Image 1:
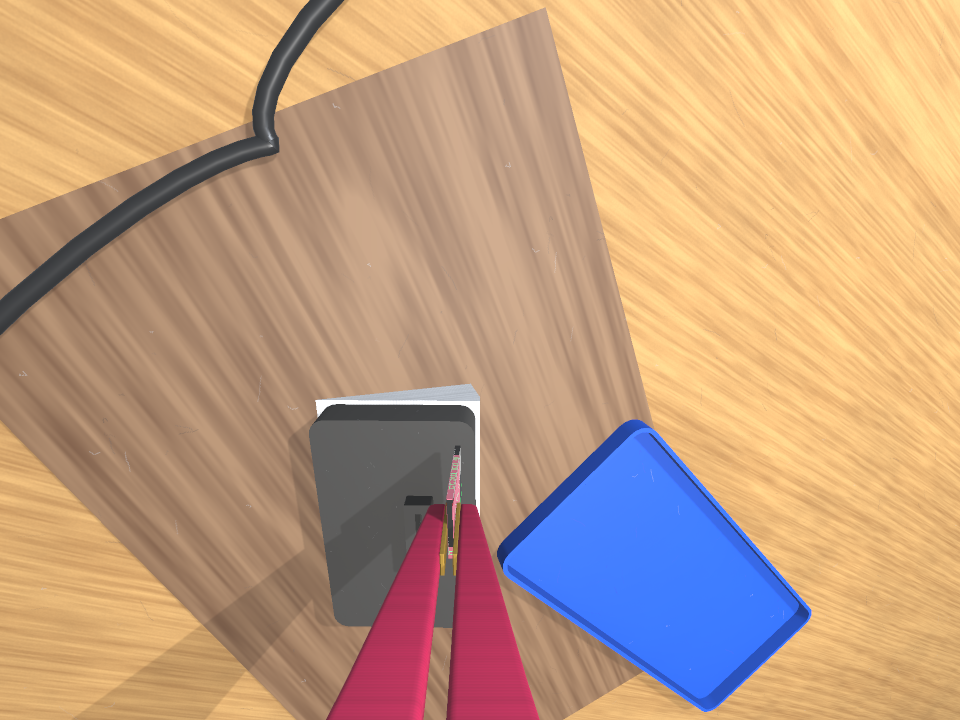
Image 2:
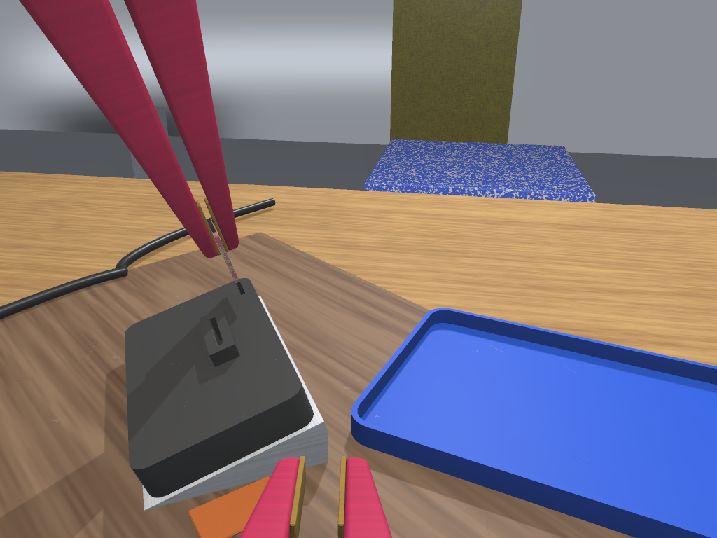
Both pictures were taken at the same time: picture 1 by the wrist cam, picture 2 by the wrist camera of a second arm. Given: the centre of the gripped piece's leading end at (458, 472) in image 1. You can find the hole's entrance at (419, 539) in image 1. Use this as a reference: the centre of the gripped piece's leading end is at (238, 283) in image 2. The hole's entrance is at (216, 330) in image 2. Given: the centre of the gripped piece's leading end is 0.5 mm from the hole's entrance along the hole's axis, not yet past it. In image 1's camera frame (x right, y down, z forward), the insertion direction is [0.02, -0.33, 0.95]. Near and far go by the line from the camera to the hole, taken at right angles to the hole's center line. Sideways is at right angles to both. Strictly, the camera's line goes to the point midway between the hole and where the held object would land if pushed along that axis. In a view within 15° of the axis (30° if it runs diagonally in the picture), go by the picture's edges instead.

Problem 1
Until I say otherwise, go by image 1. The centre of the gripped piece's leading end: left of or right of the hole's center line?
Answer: right
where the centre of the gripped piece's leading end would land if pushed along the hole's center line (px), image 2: (238, 284)
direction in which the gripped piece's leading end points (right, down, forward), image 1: [0.04, -0.35, 0.94]
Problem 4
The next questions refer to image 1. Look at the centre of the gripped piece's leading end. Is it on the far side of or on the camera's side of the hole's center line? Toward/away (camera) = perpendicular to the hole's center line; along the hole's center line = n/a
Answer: camera's side
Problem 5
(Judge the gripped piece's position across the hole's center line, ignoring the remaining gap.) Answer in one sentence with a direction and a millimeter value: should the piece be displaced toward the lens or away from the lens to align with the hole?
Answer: It should be displaced 35.0 mm away from the lens.
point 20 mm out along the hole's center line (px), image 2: (197, 292)
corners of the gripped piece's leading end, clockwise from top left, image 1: (455, 445), (460, 445), (461, 497), (456, 497)
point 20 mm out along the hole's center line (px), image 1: (411, 576)
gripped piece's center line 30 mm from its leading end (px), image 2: (213, 230)
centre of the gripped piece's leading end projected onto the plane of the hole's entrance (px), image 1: (458, 471)
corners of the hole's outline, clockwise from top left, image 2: (209, 318), (214, 316), (223, 343), (217, 345)
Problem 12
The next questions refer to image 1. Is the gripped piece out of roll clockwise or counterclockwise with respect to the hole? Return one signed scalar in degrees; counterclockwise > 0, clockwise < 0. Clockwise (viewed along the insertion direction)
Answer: 0
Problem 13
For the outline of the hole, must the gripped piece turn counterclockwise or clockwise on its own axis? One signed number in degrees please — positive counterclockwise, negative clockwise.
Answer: 0
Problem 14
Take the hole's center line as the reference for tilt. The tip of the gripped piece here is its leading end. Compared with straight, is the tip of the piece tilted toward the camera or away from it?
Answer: The tip is tilted 2° toward the camera.
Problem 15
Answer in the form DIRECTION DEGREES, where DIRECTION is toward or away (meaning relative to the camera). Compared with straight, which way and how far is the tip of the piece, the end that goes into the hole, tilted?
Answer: toward 2
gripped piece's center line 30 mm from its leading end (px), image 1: (451, 525)
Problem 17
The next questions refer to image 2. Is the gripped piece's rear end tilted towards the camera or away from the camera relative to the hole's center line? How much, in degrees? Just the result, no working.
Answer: towards, 1°
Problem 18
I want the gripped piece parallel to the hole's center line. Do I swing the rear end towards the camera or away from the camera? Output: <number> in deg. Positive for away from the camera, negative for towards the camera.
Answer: 1
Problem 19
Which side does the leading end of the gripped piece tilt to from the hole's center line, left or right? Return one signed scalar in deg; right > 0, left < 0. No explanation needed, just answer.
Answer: 1
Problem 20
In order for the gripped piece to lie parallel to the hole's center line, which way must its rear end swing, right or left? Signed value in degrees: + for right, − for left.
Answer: 1
